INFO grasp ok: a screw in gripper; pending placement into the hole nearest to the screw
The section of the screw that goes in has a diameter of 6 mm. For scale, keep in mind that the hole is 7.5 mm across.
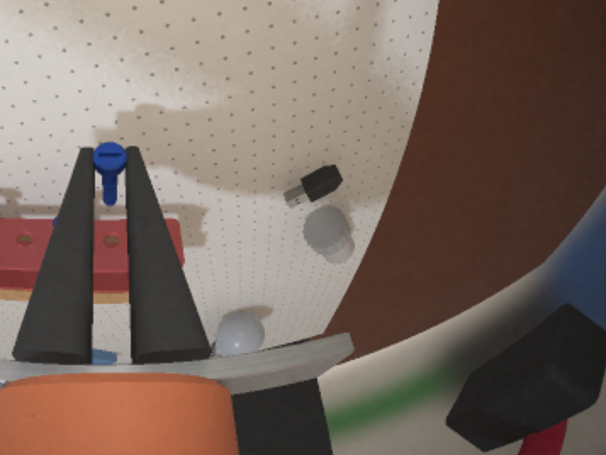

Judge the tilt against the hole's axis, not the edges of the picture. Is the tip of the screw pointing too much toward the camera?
No

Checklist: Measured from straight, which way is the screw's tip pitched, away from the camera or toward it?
The tip is pitched 13.7° away from the camera.
